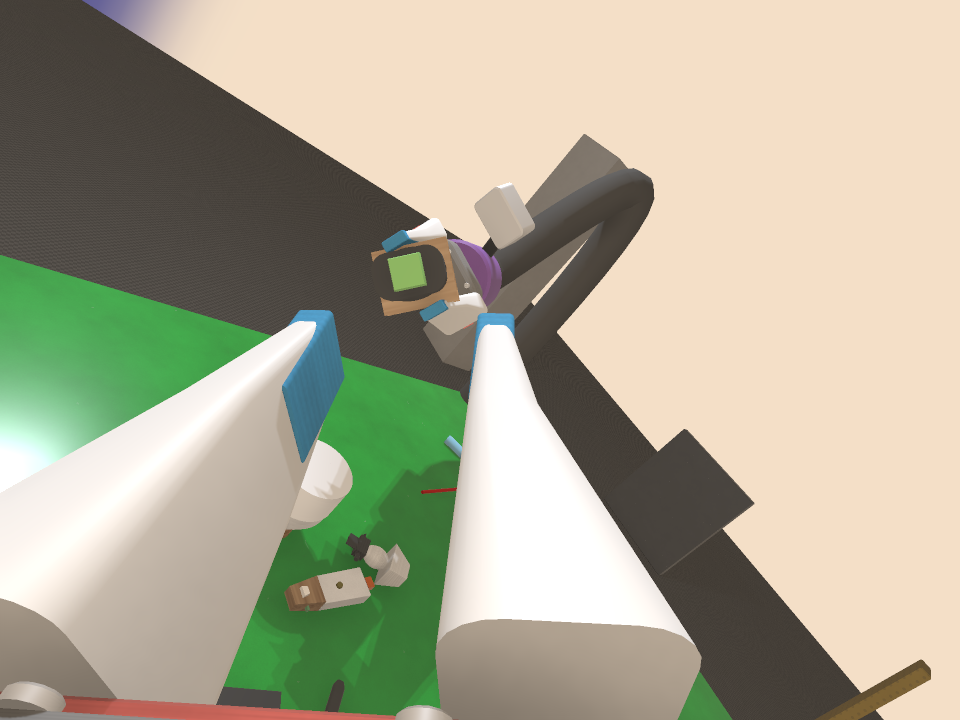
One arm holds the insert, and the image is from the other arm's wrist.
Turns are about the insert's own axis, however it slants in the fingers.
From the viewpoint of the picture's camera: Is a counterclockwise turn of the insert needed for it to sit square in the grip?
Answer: yes
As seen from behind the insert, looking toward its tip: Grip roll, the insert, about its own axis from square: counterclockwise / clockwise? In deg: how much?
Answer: counterclockwise, 17.1 degrees
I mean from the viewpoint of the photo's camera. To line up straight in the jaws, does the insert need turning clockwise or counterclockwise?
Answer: counterclockwise
